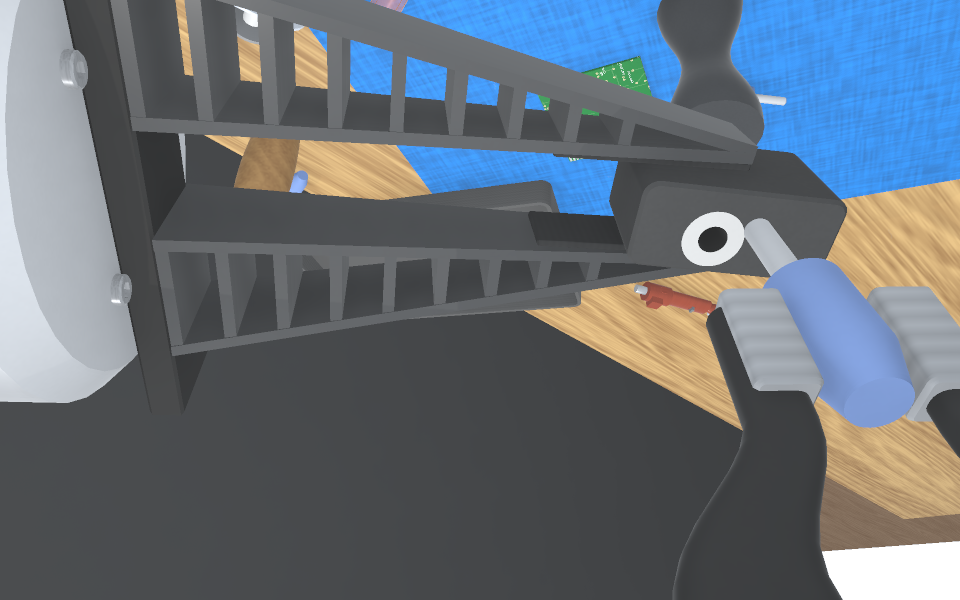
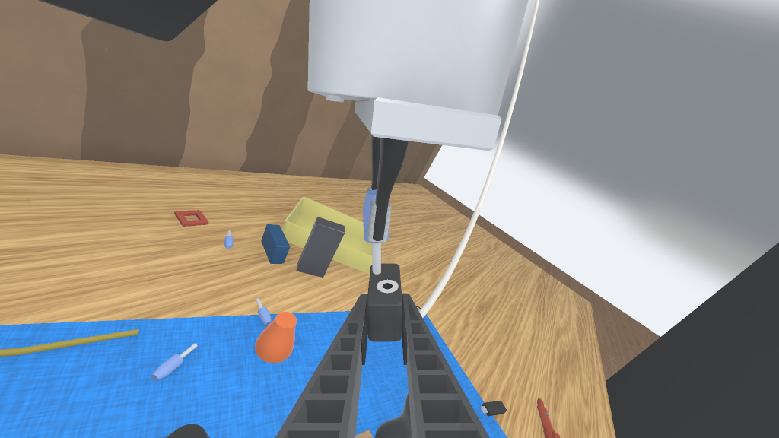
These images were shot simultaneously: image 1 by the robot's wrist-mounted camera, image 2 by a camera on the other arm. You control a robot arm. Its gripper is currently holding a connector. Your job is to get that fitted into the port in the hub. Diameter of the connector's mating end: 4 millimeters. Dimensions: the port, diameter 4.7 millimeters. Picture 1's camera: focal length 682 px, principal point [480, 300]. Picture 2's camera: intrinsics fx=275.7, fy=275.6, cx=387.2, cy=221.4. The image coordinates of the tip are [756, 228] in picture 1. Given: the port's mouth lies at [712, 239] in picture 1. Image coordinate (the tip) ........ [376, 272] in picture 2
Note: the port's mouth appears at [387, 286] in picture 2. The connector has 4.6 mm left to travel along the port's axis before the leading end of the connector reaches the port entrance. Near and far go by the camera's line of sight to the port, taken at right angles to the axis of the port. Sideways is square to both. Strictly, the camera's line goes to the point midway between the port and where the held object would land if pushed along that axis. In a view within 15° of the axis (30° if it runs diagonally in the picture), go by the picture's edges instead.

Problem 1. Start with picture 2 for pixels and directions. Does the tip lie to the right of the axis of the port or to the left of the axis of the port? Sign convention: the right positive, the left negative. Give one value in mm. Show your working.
Tip at [376, 272], port at [387, 286]
Gap along the axis ≈ 4.6 mm
Pushed straight in, it lands at [377, 281]
Its miss has a component of 10.4 px to the left
Scale that way ≈ 2.16 px/mm
Offset = 10.4 / 2.16 = 4.8 mm
Answer: -4.8
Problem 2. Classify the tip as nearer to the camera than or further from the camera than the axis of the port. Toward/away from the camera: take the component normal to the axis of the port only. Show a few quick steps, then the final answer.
Picture 2: tip at [376, 272], port at [387, 286]
Picture 1: tip at [756, 228], port at [712, 239]
Let g be the gap along the axis, d the offset away from picture 2's camera, and s the offset to the right in picture 2
s ≈ -4.8 mm
In picture 2 it looks 6.0 mm out along the axis: 0.8 g + 0.59 d + 0.01 s = 6.0
In picture 1 it looks 6.2 mm across the axis (right is positive): 0.77 d - 0.64 s = 6.2
Solving: g = 4.6 mm, d = 4.1 mm
Answer: Further
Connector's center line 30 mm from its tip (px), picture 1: [842, 351]
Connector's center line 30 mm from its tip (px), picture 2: [375, 212]
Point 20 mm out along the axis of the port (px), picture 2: [387, 247]
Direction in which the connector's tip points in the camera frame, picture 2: [0.00, 0.92, 0.40]
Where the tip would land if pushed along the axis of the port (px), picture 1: [746, 214]
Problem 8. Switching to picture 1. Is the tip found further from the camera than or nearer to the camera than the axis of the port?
Nearer
